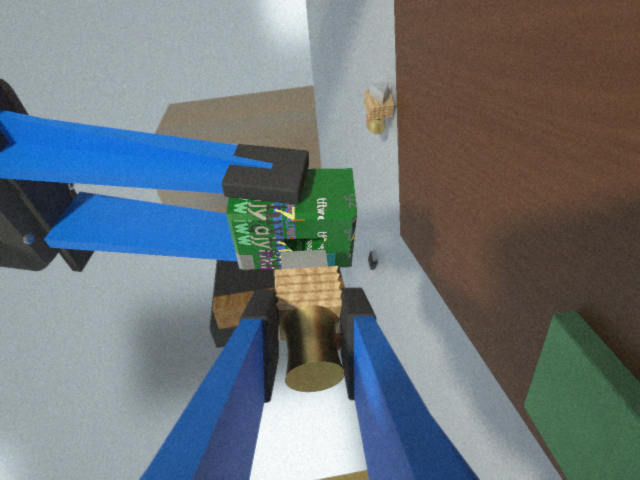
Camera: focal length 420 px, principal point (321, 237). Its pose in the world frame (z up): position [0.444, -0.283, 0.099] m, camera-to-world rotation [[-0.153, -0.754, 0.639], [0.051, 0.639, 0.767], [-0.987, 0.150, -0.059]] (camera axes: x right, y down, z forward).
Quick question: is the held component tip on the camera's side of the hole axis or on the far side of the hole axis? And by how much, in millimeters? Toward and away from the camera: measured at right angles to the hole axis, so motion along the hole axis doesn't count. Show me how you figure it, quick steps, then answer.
Tip at (302, 258), hole at (304, 247)
Gap along the axis ≈ 10.9 mm
Pushed straight in, it lands at (302, 235)
Its miss has a component of 11.2 px towards the camera
Scale that way ≈ 1.6 px/mm
Offset = 11.2 / 1.6 = 7.0 mm
So: Camera's side, 7.0 mm
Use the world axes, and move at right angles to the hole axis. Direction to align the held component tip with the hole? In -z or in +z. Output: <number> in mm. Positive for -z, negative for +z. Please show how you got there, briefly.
Move right ≈ 0.5 mm, along [-0.12, 0.08, -0.99]
Move away from the camera ≈ 7.0 mm, along [0.01, 1.00, 0.08]
z: 0.5 × -0.99 + 7.0 × 0.08 = 0.1 mm
So: -0.1
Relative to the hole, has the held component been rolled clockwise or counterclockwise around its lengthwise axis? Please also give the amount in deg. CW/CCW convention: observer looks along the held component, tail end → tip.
Clockwise, 3°
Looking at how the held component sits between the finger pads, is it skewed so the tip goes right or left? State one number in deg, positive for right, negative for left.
-5
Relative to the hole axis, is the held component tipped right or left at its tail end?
Right
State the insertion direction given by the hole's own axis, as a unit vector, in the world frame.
[0.99, 0.00, -0.12]
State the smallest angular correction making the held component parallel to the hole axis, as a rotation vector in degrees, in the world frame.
[0, 5, 0]
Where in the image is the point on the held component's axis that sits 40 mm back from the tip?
(313, 360)
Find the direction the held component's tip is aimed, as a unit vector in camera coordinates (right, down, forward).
[-0.11, -0.76, 0.64]
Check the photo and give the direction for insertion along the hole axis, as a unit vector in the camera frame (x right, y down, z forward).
[-0.03, -0.77, 0.64]
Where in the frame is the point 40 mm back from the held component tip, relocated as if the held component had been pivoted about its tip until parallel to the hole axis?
(302, 360)
